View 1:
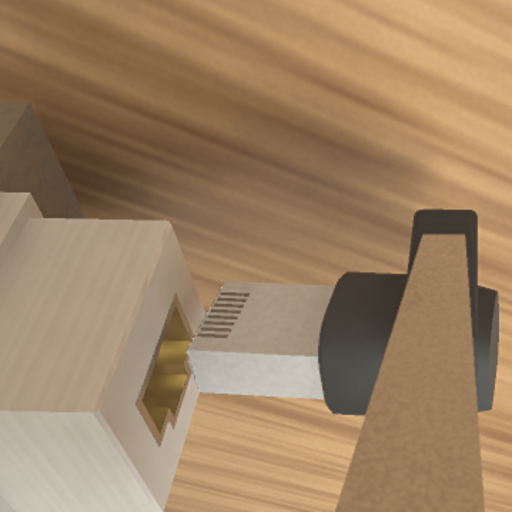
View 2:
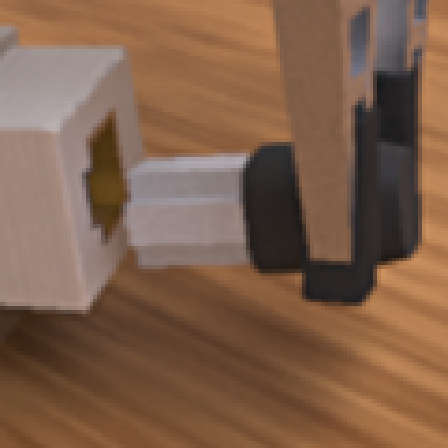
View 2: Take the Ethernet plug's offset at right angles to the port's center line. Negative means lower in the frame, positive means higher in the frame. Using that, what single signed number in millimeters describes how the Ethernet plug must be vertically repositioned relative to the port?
+4 mm
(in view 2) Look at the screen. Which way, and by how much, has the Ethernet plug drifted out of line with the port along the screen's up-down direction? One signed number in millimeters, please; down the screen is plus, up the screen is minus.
+4 mm
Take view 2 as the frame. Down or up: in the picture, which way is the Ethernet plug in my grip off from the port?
down
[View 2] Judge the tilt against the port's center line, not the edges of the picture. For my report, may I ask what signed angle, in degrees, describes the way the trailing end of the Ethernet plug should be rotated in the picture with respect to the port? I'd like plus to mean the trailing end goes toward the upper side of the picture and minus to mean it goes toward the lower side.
-5°
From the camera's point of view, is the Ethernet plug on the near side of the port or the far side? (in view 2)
The far side.
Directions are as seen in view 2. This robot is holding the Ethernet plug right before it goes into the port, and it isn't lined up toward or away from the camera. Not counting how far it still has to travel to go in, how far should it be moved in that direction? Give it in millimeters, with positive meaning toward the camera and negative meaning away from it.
+2 mm
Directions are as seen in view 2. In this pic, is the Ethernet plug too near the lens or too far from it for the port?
Too far
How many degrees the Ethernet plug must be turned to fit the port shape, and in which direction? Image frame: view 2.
12° counterclockwise
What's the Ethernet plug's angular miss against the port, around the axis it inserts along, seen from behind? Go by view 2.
12 degrees clockwise
